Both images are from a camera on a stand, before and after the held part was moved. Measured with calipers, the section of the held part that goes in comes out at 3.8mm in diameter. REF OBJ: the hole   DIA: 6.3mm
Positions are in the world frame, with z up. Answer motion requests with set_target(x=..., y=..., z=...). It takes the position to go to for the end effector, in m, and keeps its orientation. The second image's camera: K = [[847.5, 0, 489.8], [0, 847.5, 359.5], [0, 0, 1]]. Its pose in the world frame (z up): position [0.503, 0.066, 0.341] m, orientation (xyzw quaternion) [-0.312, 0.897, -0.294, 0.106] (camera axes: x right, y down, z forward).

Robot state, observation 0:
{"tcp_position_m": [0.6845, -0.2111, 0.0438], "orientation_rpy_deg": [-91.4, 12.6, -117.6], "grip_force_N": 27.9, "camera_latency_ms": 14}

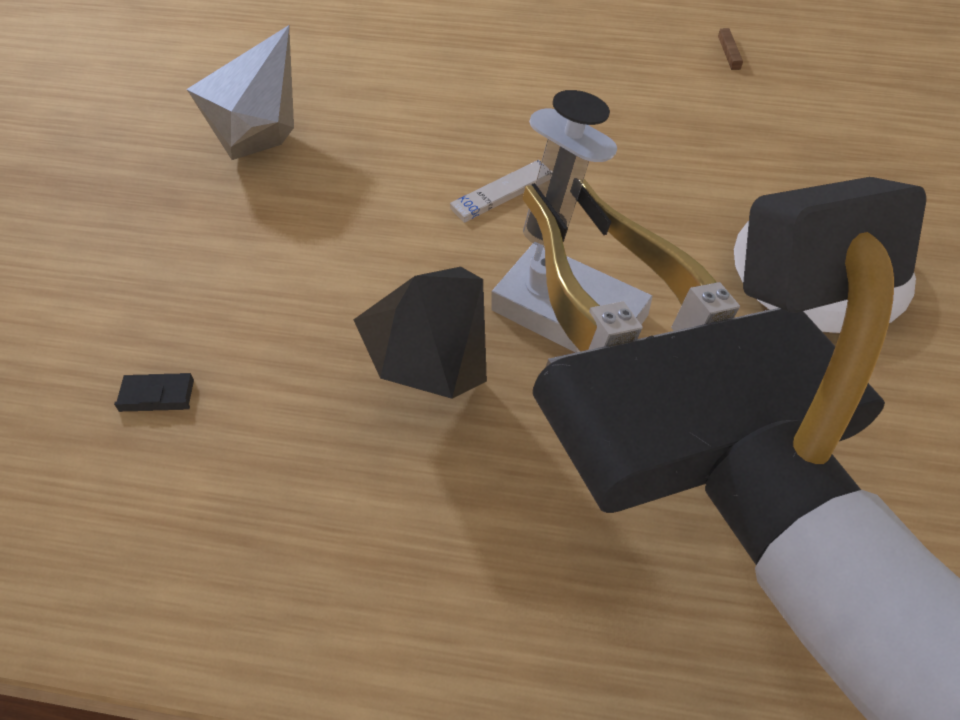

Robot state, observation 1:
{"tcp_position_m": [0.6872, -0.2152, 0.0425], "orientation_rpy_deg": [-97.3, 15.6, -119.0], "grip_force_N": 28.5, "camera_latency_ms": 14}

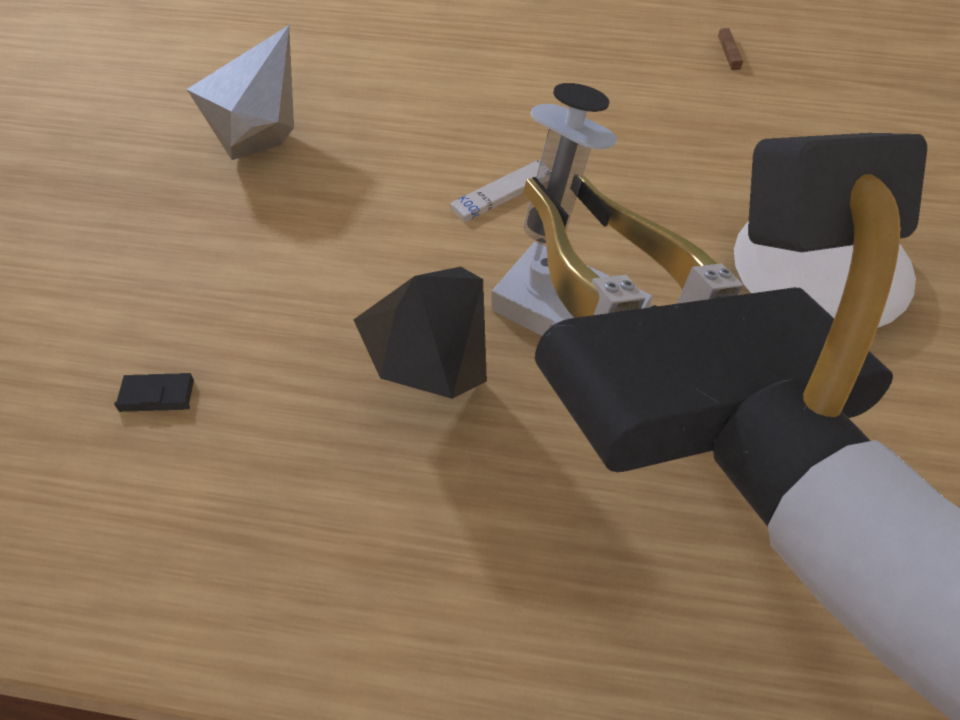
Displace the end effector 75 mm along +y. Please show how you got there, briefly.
Now at [0.6872, -0.2152, 0.0425]
Move by [0.0000, 0.0750, 0.0000]
x: 0.6872 + 0.0000 = 0.6872
y: -0.2152 + 0.0750 = -0.1402
z: 0.0425 + 0.0000 = 0.0425
So: set_target(x=0.6872, y=-0.1402, z=0.0425)
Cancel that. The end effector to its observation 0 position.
set_target(x=0.6845, y=-0.2111, z=0.0438)
